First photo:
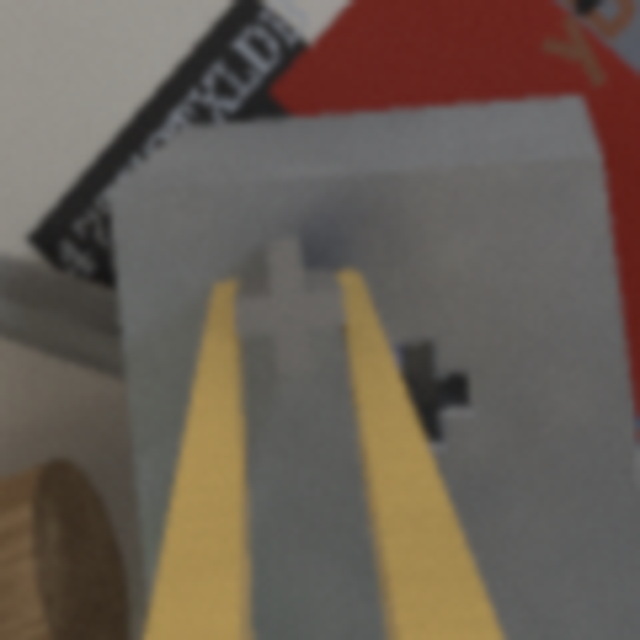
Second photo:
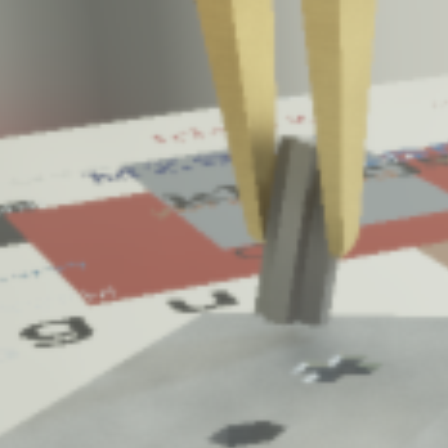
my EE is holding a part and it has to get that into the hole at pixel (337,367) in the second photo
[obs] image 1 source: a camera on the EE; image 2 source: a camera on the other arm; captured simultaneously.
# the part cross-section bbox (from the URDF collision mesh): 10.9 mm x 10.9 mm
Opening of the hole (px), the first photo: (420, 394)
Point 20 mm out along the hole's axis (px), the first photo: (409, 467)
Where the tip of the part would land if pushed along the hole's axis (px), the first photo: (291, 280)
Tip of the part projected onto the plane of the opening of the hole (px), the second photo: (293, 337)
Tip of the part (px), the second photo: (291, 319)
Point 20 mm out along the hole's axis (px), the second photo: (323, 236)

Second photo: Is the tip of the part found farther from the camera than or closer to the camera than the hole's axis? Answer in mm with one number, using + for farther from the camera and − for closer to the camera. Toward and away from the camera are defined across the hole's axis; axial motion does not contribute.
18.6

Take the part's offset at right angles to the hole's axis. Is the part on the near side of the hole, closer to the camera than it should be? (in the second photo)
No
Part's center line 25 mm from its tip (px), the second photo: (315, 158)

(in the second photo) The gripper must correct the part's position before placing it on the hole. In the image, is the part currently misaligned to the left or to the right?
To the left

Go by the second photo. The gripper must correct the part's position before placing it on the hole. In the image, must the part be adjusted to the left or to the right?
To the right
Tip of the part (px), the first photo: (287, 287)
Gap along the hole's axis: 2.9 mm
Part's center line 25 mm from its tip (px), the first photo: (289, 309)

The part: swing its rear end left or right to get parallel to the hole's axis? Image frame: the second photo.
Left

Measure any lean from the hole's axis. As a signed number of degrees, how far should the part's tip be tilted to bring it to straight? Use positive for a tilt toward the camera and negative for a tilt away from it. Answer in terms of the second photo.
-5.1°
